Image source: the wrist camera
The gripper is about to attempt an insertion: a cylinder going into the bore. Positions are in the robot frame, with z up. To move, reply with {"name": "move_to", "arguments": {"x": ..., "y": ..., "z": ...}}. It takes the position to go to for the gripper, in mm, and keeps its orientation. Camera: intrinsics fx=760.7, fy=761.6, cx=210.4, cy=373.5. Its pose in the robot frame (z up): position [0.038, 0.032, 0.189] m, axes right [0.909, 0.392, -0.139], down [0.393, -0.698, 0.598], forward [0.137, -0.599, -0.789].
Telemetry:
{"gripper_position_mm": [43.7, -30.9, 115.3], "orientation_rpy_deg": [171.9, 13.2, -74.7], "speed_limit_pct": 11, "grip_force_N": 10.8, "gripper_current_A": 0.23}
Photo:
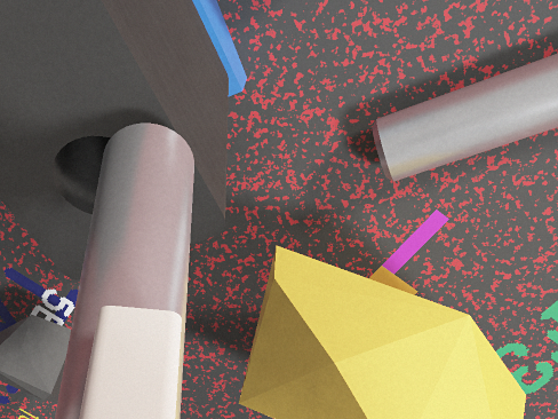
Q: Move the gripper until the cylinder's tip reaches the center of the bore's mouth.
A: {"name": "move_to", "arguments": {"x": 36.9, "y": -40.4, "z": 110.7}}
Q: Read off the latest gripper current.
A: 0.23 A
